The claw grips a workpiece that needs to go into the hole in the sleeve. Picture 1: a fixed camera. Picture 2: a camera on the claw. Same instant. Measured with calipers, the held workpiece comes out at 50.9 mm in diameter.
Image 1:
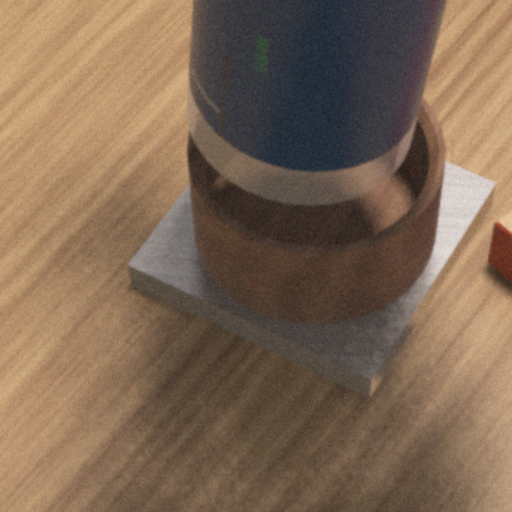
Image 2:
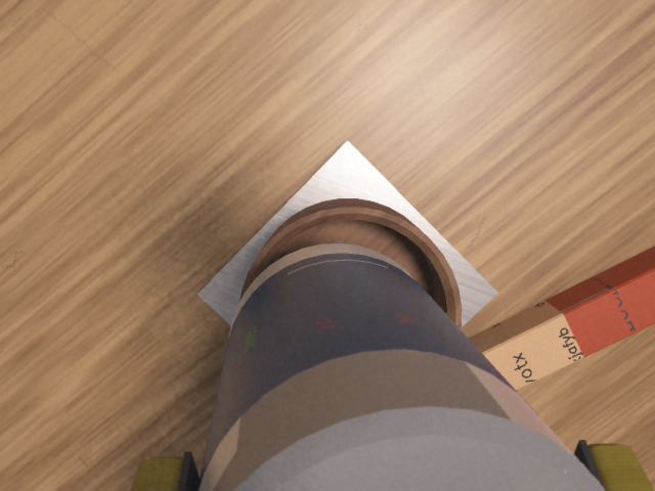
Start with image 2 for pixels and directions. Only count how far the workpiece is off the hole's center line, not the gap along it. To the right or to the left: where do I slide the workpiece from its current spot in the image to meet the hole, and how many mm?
To the right, 4.8 mm
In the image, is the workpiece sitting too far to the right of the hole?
No
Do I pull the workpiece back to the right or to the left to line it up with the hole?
right
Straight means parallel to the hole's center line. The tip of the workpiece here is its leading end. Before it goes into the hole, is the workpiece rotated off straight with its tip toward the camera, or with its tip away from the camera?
It's rotated with its tip toward the camera.
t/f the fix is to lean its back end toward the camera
true
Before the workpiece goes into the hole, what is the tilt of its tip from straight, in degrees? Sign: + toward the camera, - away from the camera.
+3°
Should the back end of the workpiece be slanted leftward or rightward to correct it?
It should be slanted leftward.
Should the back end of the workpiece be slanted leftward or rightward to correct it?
It should be slanted leftward.
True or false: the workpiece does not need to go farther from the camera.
True
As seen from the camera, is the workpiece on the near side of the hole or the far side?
far
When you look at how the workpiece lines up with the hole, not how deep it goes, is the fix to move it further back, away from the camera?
No
